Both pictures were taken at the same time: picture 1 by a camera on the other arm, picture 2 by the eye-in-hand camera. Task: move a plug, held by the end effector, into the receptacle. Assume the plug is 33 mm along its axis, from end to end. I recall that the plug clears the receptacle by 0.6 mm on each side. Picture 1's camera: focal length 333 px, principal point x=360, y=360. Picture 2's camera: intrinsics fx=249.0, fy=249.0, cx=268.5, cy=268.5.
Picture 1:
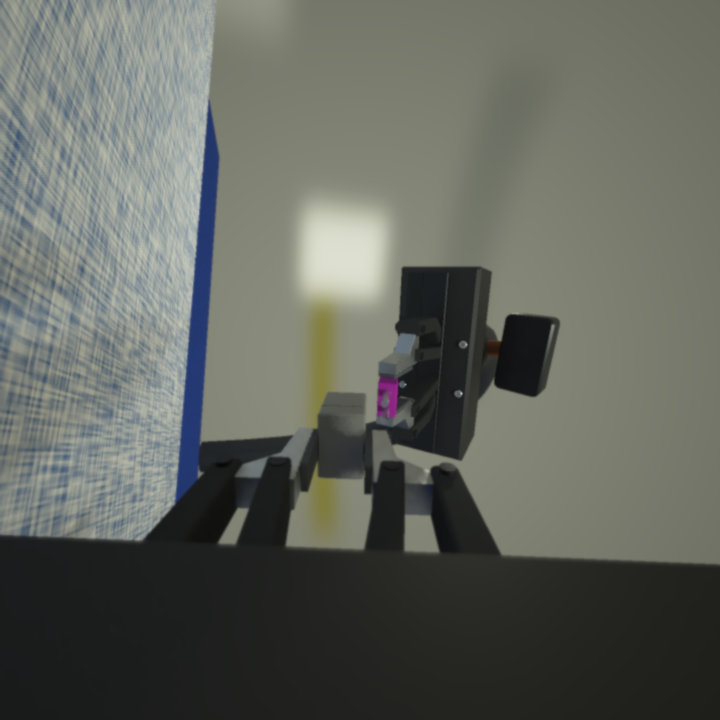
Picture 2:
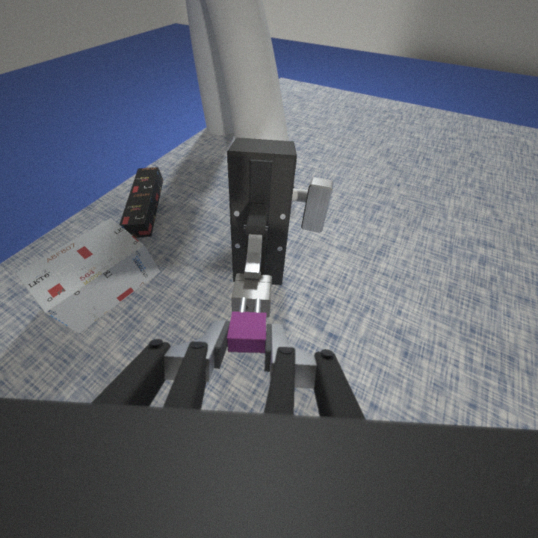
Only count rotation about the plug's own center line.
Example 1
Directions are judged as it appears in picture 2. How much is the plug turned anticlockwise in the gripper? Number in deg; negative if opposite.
0
